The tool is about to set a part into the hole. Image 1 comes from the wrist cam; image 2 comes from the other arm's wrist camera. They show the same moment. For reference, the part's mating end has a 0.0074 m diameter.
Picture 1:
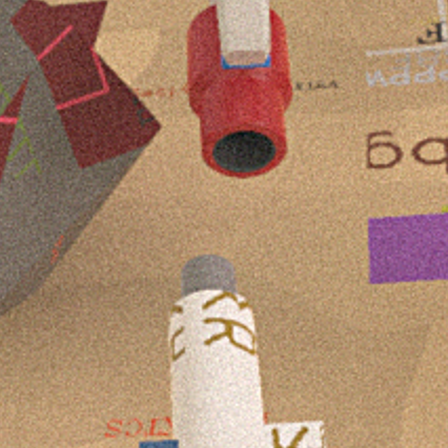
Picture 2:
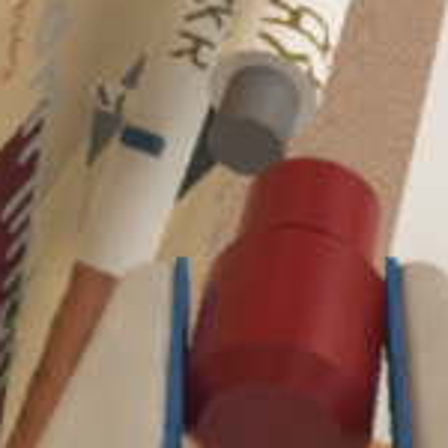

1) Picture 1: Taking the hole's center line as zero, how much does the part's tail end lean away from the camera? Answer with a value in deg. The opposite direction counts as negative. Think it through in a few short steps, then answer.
Tip at (207, 271)
20 mm back along its center line: (216, 398)
If it were straight, that would be at (213, 403)
The difference has a component of 4.6 px closer to the camera
At about 4.34 px/mm, that's 4.6 / 4.34 = 1.1 mm
Its tail end leans asin(1.1 / 20) = 3° that way, so its tip points farther from the camera
=> -3
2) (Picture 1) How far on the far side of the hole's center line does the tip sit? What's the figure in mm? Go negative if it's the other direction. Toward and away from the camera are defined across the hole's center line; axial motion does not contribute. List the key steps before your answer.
Picture 1: tip at (207, 271), hole at (244, 151)
Picture 2: tip at (246, 147), hole at (313, 209)
Let g be the gap along the axis, d the offset away from picture 1's camera, and s the offset to the right in picture 1
s ≈ -5.8 mm
In picture 1 it looks 15.6 mm out along the axis: 0.75 g + 0.66 d + 0.01 s = 15.6
In picture 2 it looks -7.3 mm across the axis (right is positive): -0.99 d - 0.12 s = -7.3
Solving: g = 13.8 mm, d = 8.1 mm
=> 8.1
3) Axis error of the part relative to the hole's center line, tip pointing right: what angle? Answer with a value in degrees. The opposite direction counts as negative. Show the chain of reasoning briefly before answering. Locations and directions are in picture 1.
Tip at (207, 271)
20 mm back along its center line: (216, 398)
If it were straight, that would be at (213, 403)
The difference has a component of 3.8 px right
At about 8.14 px/mm, that's 3.8 / 8.14 = 0.5 mm
Its tail end leans asin(0.5 / 20) = 1° that way, so its tip points left
=> -1
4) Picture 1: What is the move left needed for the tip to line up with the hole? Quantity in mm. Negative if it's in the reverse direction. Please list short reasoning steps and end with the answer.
Tip at (207, 271), hole at (244, 151)
Gap along the axis ≈ 13.8 mm
Pushed straight in, it lands at (204, 192)
Its miss has a component of 41.7 px left
Scale that way ≈ 7.22 px/mm
Offset = 41.7 / 7.22 = 5.8 mm
=> -5.8
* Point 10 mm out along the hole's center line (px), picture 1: (248, 208)
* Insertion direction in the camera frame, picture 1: [-0.02, -0.72, 0.70]
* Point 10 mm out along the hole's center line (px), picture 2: (328, 133)
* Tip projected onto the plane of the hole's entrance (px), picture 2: (220, 250)
